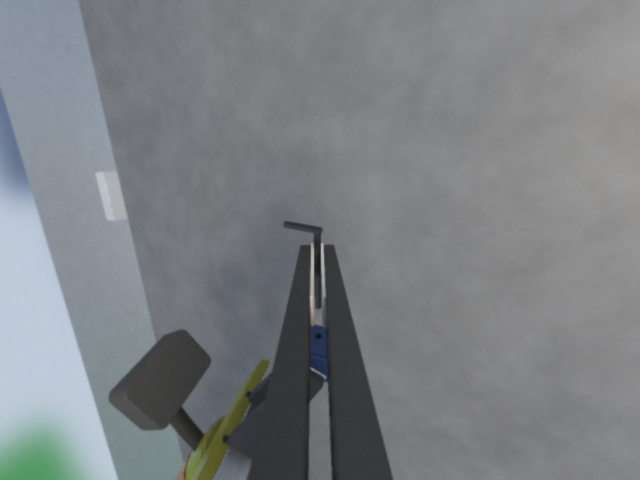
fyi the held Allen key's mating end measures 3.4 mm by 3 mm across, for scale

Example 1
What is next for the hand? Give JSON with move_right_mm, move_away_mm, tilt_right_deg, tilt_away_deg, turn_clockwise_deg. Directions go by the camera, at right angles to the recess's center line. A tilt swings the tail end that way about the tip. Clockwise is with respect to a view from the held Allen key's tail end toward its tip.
{"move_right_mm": 0.0, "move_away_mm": -0.1, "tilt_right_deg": 0, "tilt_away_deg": 0, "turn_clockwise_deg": -7}
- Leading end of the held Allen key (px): (318, 307)
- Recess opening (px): (318, 336)
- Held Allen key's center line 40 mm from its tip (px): (317, 234)
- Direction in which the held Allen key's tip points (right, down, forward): [0.01, 0.87, 0.50]
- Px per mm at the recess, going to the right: 1.9
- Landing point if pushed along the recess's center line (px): (318, 335)
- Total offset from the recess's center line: 0.1 mm
